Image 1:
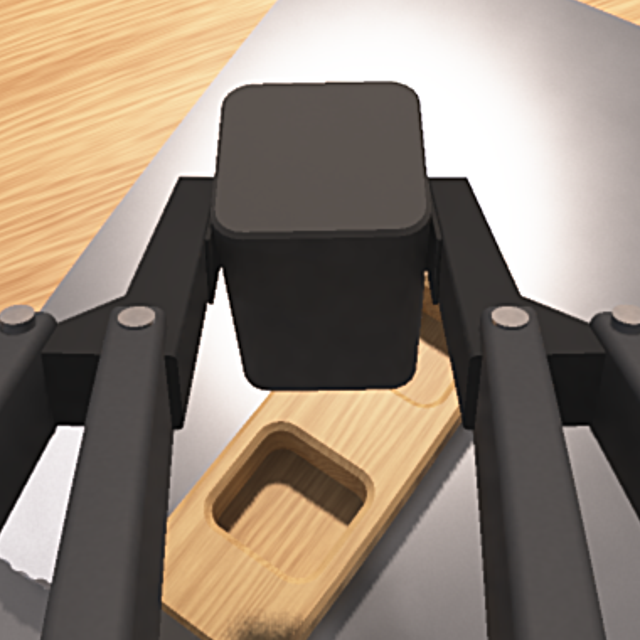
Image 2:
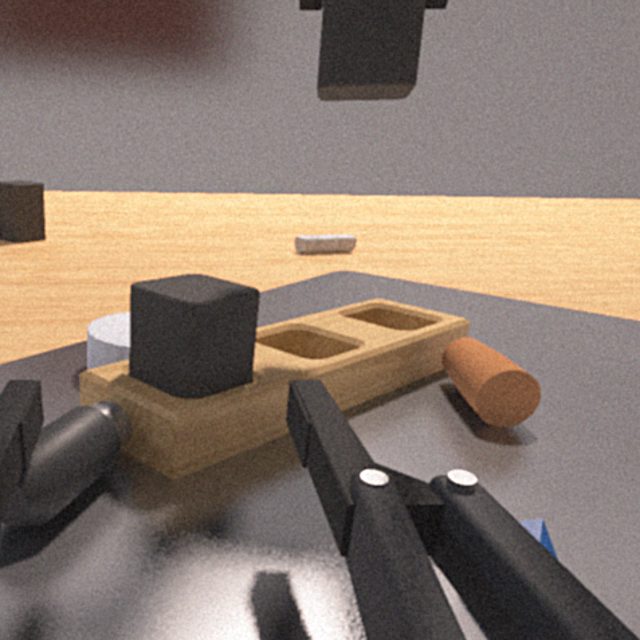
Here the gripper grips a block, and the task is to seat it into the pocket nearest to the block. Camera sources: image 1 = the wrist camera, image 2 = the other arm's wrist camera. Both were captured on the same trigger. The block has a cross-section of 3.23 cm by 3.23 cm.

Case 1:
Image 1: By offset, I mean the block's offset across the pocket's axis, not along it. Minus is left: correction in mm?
-10 mm
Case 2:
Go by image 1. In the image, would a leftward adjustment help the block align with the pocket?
Yes
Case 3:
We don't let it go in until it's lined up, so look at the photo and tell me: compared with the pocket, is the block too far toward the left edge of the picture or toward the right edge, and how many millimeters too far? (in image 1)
Toward the right edge, 10 mm
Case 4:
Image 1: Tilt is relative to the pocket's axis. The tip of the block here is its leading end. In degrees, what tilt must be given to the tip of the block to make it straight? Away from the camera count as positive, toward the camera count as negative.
+6°
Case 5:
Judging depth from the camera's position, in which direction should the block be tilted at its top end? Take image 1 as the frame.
Toward the camera's position
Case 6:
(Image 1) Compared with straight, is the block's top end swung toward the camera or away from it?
The top end is swung away from the camera.
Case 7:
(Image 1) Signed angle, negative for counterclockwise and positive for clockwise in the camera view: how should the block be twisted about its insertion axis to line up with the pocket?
35°
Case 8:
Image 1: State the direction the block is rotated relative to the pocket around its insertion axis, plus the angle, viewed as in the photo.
counterclockwise, 35°
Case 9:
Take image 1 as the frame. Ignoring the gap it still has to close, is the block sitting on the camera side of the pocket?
No
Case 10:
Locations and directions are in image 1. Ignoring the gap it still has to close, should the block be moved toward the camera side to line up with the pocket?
Yes
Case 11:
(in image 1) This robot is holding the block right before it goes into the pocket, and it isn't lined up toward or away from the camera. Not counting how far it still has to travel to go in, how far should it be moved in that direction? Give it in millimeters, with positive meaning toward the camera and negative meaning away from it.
+11 mm
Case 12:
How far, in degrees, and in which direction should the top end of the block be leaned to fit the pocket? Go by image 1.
2° to the right
